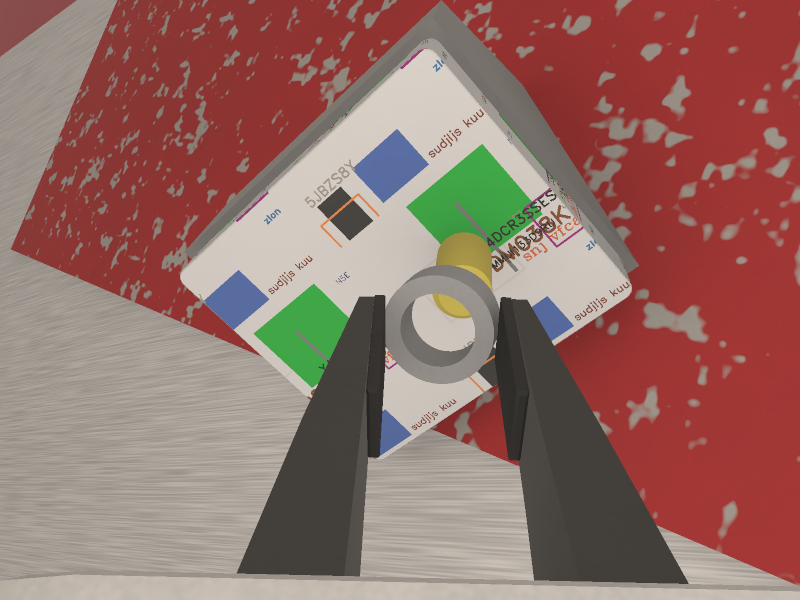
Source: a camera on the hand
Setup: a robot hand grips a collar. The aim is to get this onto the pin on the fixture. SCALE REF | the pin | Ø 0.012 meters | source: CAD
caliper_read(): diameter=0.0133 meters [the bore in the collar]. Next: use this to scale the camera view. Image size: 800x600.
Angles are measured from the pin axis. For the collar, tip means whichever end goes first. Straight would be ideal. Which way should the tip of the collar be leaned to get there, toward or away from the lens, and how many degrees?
Toward the lens, 11°
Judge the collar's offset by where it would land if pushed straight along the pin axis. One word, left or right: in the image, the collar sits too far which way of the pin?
left
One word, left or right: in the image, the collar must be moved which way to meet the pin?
right
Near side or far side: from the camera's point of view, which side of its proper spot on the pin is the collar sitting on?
Near side
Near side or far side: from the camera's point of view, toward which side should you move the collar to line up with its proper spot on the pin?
Far side
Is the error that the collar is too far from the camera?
No
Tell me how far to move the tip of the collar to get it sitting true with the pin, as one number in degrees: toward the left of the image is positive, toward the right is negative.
10°
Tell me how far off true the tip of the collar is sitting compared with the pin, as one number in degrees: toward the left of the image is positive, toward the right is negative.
-10°
